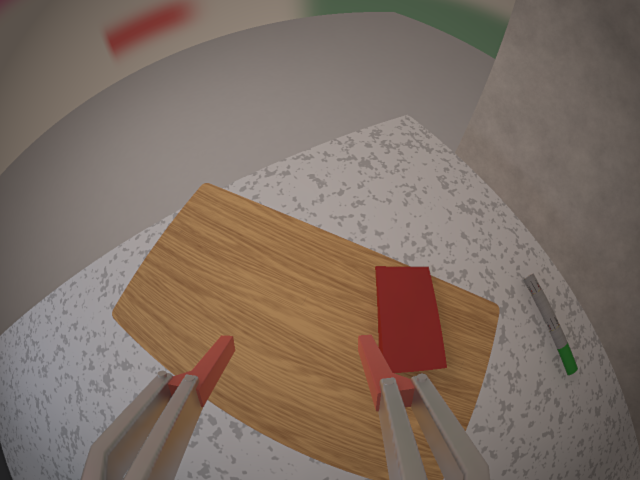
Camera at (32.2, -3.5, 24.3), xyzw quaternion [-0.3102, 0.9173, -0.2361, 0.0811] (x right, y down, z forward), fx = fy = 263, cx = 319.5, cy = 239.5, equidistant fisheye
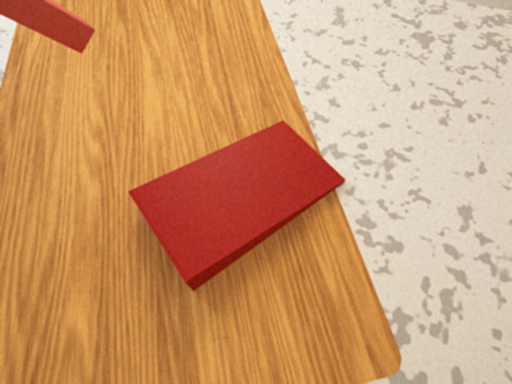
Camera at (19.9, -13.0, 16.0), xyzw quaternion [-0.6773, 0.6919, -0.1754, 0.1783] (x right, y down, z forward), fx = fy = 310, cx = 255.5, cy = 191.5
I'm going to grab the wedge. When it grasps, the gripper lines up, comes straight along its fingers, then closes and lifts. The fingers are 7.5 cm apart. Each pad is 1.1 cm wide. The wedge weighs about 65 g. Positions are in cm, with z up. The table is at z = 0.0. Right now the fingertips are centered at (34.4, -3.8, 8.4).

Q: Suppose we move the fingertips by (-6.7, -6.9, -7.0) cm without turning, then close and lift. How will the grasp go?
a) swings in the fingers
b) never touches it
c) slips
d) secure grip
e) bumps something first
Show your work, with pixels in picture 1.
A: Open fingertips: (370, 338) and (447, 329)
Their height above the table: 1.5 cm
Way in: clear.
The fingers overlap it by 0.6 cm from their tips.
Width at the pads: 5.7 cm
Once gripped, the pads press on it about 5° from head-on.
Weight: about 65 g
Center of mass: (409, 329)
The pads can hold that.
Answer: d
